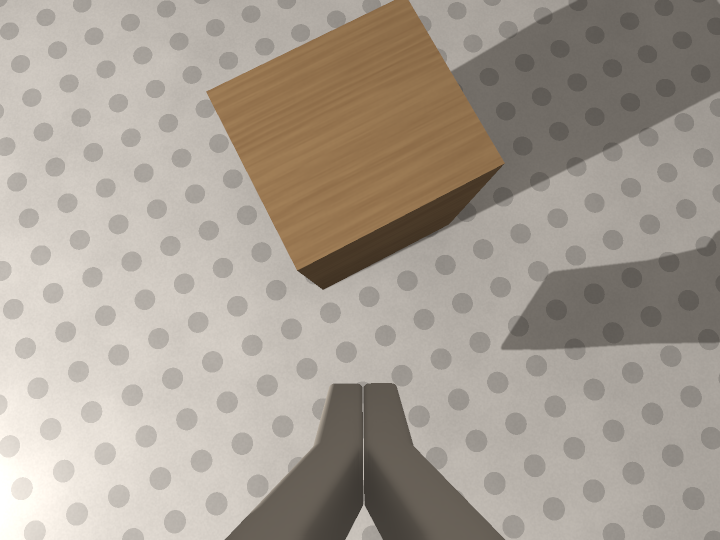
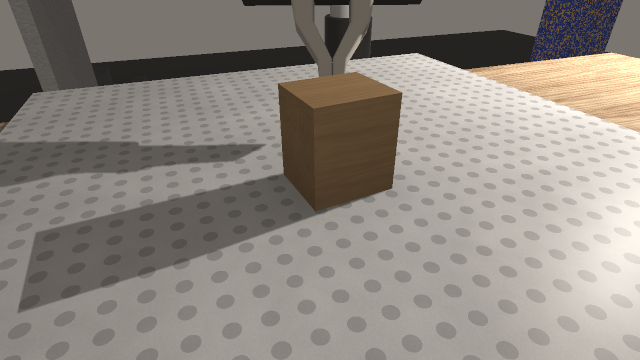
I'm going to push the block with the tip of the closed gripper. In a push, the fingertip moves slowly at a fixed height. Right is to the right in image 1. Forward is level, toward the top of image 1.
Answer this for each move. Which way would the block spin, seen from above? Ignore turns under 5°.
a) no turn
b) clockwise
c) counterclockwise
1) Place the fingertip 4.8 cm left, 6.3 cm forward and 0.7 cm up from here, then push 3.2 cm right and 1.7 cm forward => b
